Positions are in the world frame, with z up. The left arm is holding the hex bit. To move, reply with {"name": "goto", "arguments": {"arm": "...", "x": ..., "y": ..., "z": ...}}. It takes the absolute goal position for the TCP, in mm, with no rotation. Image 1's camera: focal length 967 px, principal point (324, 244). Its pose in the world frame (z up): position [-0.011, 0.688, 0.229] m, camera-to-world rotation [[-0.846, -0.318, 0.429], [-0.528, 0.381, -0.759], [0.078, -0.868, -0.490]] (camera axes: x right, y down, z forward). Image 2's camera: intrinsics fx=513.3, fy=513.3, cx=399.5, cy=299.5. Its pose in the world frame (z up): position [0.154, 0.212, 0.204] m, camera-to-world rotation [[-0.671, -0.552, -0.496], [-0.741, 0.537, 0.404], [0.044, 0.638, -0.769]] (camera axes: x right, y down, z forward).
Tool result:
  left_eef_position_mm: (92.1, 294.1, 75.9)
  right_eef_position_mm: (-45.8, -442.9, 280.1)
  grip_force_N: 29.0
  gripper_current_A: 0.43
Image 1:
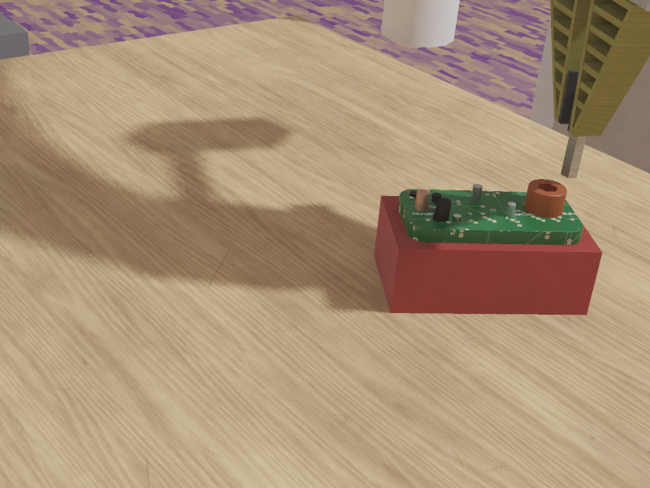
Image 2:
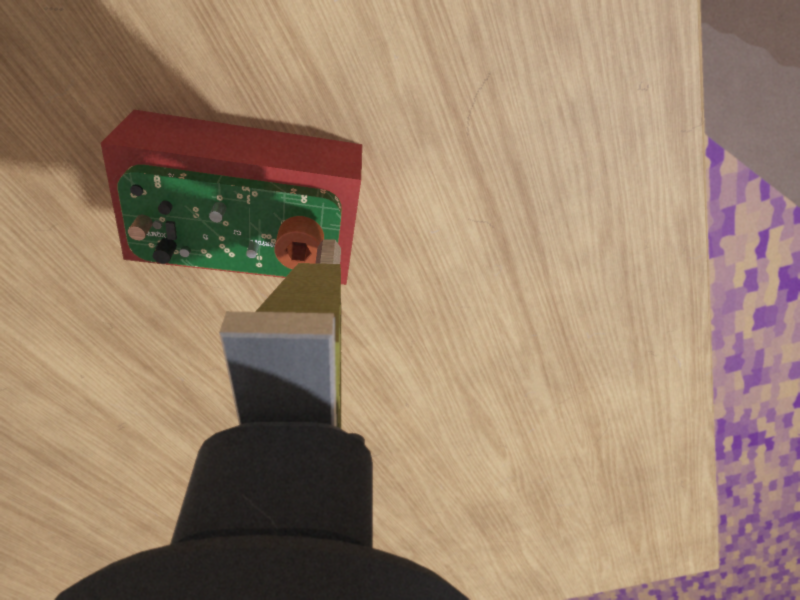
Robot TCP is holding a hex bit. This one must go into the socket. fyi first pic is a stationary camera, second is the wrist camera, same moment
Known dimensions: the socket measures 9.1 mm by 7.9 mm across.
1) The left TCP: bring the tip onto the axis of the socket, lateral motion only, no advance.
{"name": "goto", "arguments": {"arm": "left", "x": 97.0, "y": 305.4, "z": 75.9}}
